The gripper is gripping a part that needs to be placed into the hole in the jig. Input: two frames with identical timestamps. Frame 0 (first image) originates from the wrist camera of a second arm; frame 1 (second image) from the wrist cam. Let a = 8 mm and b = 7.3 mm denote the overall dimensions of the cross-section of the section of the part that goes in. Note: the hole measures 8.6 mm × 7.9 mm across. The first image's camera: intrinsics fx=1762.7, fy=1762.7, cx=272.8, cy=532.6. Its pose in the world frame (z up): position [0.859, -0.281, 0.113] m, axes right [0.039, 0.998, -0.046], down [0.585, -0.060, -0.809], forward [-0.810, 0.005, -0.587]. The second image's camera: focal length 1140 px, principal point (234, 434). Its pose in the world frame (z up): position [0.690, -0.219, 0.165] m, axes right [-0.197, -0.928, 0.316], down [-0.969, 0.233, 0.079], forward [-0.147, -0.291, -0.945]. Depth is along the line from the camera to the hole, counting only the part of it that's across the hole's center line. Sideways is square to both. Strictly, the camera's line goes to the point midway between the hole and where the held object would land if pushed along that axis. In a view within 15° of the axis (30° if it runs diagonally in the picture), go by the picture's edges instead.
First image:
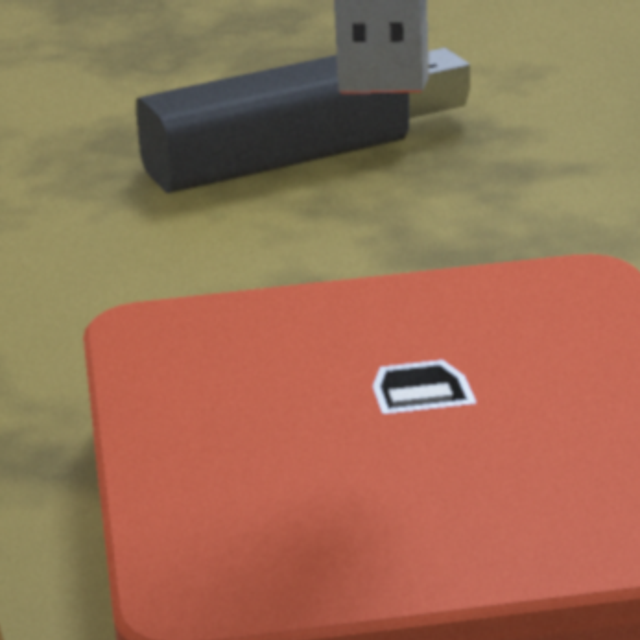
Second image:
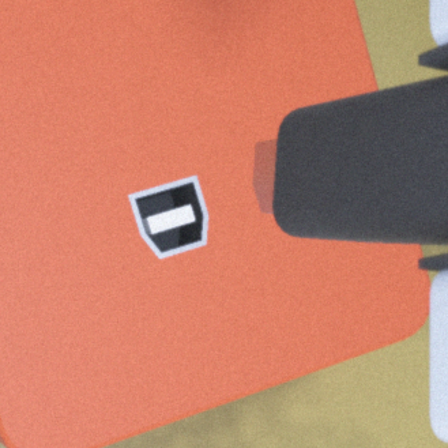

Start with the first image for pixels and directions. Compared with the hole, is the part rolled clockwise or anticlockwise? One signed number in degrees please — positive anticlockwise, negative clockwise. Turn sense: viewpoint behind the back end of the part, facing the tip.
-20

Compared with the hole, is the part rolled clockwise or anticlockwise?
clockwise

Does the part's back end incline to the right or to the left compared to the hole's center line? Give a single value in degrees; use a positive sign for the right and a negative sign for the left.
-2

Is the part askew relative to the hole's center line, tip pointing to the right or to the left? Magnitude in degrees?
2° right

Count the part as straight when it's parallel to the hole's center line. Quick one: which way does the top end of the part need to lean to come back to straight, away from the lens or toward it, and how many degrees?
Toward the lens, 6°

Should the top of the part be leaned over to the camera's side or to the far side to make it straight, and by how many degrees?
To the camera's side, 6 degrees.
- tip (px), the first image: (386, 82)
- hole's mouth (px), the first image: (420, 385)
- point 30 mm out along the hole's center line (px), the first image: (421, 121)
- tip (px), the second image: (286, 180)
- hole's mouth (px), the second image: (172, 218)
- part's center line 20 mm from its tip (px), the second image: (373, 173)
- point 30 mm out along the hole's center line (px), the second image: (244, 191)
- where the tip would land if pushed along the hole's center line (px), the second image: (196, 213)
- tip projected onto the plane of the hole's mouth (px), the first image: (389, 388)
